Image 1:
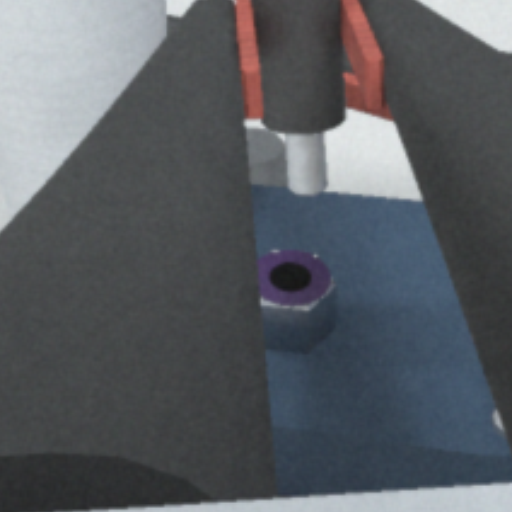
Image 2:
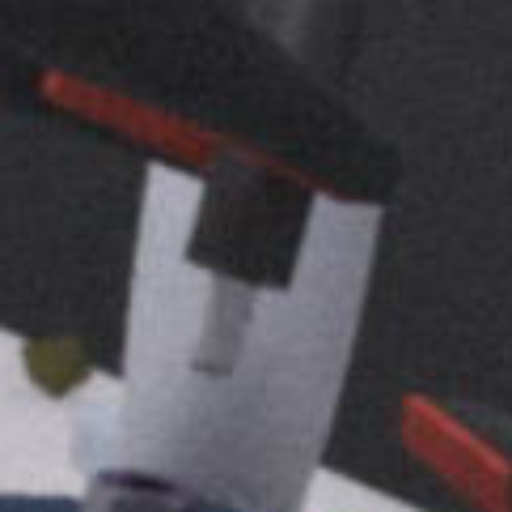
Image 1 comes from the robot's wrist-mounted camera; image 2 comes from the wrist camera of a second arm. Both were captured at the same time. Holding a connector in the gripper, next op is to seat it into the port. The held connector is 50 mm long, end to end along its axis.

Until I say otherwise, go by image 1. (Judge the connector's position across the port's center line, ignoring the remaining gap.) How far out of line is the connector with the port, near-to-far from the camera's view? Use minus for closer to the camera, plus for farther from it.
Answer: +3.1 mm
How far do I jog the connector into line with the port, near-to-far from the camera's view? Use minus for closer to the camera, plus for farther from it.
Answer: -3.1 mm
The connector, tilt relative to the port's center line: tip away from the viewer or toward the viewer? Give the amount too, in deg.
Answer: 12° toward
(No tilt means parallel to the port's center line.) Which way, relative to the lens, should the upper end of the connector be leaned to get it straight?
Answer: Toward the lens
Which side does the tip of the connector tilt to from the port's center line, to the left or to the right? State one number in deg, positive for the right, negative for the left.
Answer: 4
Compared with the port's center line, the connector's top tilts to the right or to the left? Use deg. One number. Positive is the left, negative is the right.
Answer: 4
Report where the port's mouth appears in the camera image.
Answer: [290, 277]
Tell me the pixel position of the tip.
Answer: [308, 190]
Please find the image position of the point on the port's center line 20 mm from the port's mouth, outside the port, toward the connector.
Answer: [290, 163]
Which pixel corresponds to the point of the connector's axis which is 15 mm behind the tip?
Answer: [301, 90]
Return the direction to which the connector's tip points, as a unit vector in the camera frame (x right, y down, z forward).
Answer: [0.09, 0.96, 0.25]
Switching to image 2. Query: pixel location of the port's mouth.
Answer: [147, 484]
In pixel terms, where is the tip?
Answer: [206, 373]
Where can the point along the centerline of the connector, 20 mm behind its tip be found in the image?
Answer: [259, 193]
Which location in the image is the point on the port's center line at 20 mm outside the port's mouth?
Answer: [180, 302]
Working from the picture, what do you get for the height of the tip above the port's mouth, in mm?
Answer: 13.1
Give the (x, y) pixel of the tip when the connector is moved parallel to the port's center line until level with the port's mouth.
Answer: [183, 492]
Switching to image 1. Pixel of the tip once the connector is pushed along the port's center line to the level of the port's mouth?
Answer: [307, 263]
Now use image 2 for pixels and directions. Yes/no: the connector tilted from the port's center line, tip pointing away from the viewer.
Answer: no
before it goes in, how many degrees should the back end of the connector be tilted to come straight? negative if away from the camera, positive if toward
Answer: +10°
